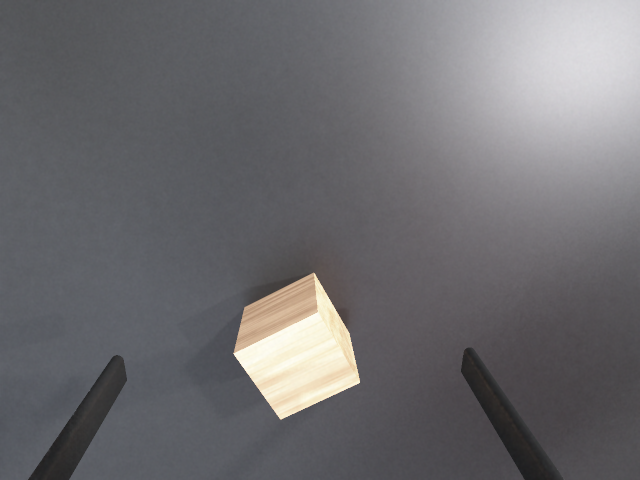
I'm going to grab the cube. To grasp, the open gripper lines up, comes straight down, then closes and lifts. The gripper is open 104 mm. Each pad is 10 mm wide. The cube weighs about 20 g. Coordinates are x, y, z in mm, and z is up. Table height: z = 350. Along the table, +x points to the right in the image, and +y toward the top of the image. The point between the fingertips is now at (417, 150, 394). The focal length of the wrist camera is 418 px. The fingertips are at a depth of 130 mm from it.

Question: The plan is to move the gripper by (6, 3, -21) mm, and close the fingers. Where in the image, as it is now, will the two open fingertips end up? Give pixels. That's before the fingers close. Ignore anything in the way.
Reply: (166, 323) and (457, 318)

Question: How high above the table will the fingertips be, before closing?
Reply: 23 mm

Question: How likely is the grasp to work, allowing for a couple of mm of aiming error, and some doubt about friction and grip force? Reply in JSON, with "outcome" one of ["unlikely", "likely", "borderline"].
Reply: {"outcome": "unlikely"}
